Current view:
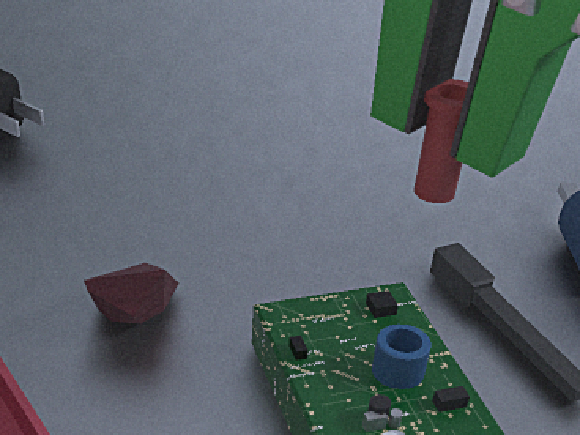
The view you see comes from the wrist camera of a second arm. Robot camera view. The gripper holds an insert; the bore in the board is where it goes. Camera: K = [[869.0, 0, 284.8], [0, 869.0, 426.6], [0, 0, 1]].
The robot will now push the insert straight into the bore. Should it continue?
Yes. It's lined up and straight, so guide it straight in.

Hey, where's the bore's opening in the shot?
(404,340)

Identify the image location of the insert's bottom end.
(434,192)

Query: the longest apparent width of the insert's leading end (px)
41

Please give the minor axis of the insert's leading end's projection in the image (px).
21

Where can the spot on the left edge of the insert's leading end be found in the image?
(413,188)

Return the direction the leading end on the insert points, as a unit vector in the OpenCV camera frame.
[-0.06, 0.69, 0.72]

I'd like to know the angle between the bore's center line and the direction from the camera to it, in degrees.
51

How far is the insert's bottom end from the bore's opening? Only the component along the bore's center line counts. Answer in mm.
46.5 mm

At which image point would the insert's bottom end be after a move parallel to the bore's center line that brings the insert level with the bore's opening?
(404,340)
